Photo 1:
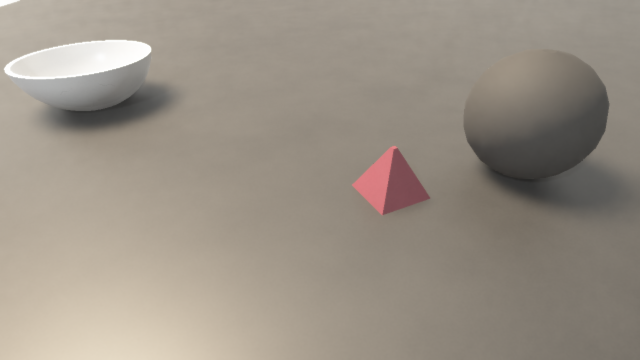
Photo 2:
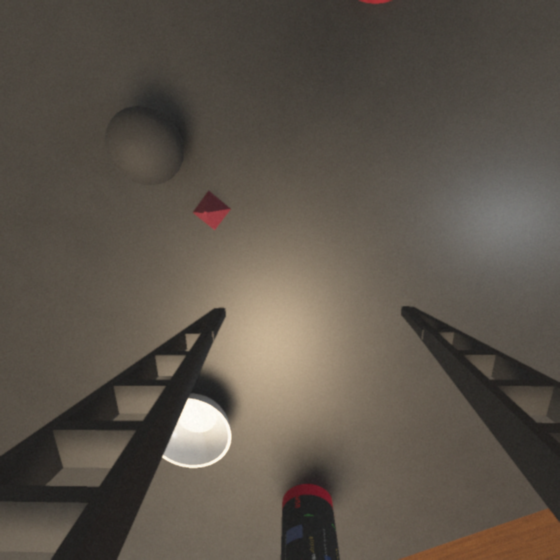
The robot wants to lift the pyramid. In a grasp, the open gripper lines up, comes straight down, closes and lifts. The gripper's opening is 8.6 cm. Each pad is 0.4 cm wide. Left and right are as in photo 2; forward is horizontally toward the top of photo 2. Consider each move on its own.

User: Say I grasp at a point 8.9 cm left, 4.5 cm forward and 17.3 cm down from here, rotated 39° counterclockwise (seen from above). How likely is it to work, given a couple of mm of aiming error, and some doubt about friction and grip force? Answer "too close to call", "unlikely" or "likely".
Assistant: too close to call

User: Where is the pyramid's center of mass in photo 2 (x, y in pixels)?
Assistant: (210, 211)

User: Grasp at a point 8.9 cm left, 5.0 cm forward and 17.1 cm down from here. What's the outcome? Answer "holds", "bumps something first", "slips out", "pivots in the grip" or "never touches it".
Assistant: never touches it
